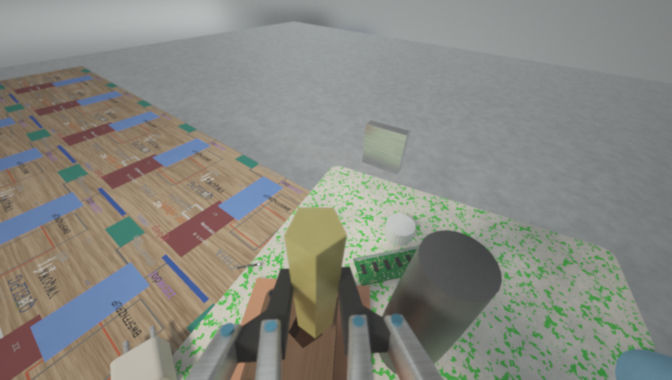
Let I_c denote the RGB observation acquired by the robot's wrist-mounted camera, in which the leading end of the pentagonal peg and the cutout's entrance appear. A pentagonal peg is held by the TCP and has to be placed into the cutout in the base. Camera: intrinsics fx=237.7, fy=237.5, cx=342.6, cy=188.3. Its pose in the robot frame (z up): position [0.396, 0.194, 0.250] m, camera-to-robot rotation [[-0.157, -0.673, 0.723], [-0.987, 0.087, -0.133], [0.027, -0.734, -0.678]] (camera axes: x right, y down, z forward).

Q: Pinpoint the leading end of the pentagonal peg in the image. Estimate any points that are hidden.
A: (315, 318)
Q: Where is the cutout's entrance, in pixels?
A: (306, 327)
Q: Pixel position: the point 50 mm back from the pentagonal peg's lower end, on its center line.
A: (315, 288)
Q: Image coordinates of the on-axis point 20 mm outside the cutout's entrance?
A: (304, 317)
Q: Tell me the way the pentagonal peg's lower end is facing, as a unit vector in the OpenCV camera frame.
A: [-0.08, 0.71, 0.70]
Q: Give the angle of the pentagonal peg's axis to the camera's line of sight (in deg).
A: 17 degrees
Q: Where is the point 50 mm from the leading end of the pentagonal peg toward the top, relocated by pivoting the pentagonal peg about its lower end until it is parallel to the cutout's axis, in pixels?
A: (310, 284)
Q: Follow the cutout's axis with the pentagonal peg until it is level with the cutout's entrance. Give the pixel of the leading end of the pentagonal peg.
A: (316, 327)
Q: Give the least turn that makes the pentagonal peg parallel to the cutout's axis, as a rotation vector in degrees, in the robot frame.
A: [-3, 2, 0]
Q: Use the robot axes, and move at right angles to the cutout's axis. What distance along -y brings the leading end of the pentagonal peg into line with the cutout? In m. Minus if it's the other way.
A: -0.0077
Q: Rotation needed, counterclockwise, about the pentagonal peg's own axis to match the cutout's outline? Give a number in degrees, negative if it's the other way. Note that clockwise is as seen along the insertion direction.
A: -8
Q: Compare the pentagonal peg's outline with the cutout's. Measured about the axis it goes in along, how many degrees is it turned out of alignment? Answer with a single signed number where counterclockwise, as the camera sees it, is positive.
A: +8 degrees
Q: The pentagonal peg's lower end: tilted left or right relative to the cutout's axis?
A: left
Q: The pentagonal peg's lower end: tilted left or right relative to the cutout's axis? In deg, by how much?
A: left, 3 degrees
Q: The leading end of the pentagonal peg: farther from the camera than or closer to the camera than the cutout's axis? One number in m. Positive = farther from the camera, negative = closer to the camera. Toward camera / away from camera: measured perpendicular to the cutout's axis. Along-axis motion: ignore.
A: -0.0024
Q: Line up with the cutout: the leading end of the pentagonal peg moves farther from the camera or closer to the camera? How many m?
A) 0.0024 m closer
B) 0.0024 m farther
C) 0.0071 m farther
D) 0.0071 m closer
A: B
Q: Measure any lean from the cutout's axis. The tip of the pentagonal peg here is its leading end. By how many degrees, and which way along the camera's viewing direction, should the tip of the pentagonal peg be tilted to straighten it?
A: 3° toward the camera
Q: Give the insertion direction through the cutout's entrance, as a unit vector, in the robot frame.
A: [0.00, 0.00, -1.00]
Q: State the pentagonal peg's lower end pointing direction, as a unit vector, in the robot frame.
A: [0.04, 0.05, -1.00]
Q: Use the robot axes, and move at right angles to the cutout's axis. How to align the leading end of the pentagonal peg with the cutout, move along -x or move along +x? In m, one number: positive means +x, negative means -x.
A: 0.0014
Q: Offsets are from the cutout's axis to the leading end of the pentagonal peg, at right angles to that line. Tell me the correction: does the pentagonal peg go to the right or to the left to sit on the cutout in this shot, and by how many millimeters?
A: To the left, 7.4 millimeters
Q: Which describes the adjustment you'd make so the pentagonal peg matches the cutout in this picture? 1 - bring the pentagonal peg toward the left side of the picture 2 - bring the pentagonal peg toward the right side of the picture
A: 1
